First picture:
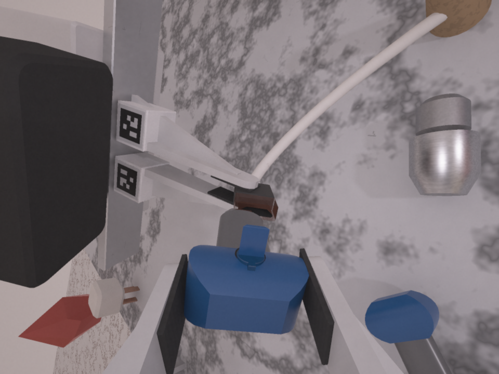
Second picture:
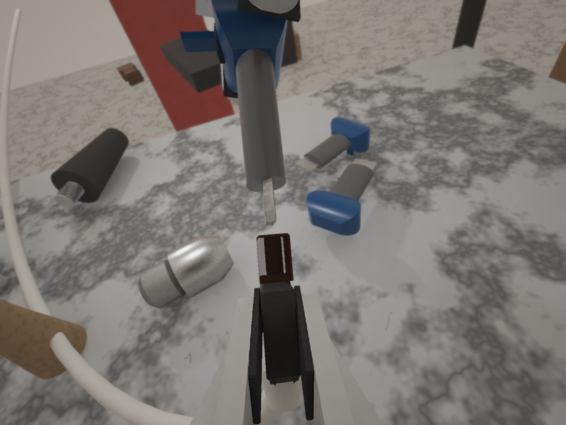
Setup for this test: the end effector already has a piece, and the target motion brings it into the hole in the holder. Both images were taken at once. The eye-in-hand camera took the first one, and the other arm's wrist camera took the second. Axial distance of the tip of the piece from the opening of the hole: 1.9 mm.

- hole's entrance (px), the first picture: [256, 211]
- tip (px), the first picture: [241, 211]
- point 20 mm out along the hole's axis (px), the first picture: [261, 245]
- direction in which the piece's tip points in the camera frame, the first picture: [-0.06, -0.32, 0.95]
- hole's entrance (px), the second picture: [271, 235]
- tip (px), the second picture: [270, 223]
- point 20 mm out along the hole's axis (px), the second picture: [263, 135]
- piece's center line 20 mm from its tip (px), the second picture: [259, 114]
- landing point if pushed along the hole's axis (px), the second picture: [270, 234]
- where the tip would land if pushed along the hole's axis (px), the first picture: [241, 209]

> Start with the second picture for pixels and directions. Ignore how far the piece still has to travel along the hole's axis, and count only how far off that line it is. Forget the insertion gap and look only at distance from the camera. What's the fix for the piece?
Move it away from the camera.

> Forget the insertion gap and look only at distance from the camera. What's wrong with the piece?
Too close to the camera.

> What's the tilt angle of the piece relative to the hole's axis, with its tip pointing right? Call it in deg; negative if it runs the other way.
1.3

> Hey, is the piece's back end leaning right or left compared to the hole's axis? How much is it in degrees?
1.3 deg left

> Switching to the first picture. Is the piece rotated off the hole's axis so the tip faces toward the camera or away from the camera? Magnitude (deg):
1.3 deg away
